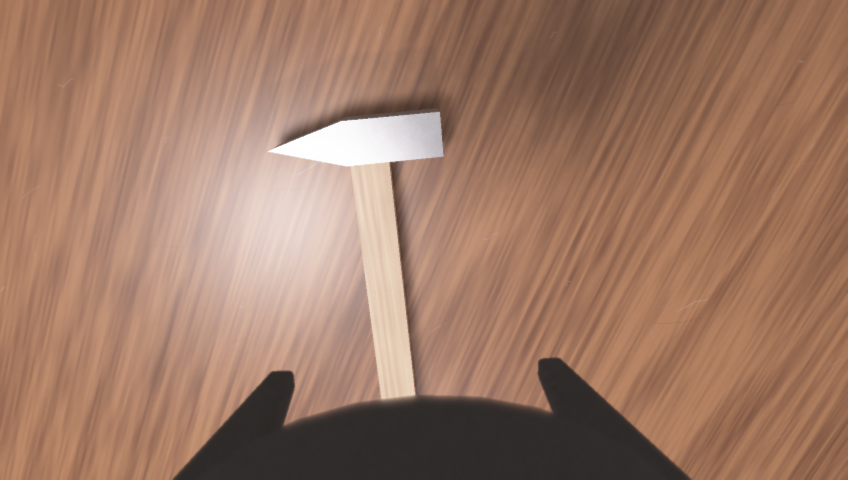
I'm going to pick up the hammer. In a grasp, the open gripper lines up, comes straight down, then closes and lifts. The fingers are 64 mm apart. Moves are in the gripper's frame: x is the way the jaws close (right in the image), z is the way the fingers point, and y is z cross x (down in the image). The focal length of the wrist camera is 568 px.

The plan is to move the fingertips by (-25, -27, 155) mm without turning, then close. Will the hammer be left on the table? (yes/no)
no

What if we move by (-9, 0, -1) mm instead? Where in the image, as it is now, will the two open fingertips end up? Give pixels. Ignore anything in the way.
(258, 384) and (504, 372)

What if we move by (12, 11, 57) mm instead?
(360, 321) and (535, 313)
